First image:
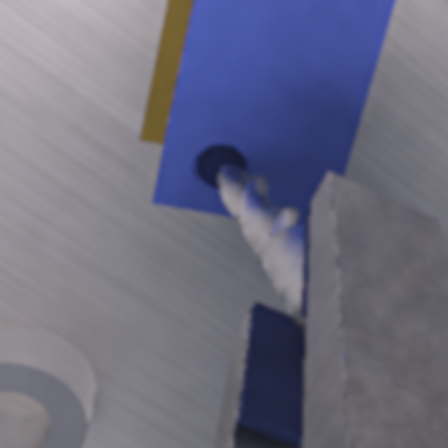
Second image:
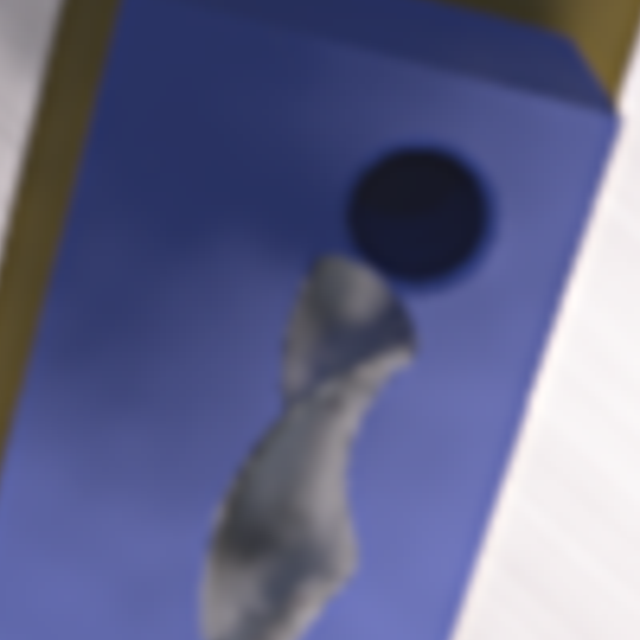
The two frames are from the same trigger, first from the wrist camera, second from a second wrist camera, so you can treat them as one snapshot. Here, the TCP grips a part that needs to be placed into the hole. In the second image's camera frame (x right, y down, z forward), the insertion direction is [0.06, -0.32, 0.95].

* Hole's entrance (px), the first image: [221, 169]
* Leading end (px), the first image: [240, 181]
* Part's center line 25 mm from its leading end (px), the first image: [262, 212]
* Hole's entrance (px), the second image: [418, 218]
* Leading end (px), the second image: [364, 299]
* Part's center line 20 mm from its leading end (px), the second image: [312, 460]
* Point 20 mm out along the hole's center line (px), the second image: [434, 287]
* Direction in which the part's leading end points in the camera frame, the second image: [0.26, -0.59, 0.77]
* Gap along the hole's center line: 10.8 mm
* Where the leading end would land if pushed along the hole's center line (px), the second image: [359, 261]
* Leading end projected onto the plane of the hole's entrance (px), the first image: [241, 154]

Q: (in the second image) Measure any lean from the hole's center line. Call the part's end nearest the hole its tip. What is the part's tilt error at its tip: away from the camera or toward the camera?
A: The tip is off by 16° toward the camera.

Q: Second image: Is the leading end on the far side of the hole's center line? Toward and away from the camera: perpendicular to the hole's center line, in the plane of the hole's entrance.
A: Yes

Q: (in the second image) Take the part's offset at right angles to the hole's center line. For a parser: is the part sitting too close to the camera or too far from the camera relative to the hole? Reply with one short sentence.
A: It is too far from the camera.

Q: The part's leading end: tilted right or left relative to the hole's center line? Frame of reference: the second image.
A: Right

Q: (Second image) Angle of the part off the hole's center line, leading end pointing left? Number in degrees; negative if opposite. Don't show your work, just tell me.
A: -15

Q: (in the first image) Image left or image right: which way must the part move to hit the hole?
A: Image left

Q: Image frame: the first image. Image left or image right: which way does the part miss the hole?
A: Image right

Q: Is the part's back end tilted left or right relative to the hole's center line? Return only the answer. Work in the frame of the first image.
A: Right
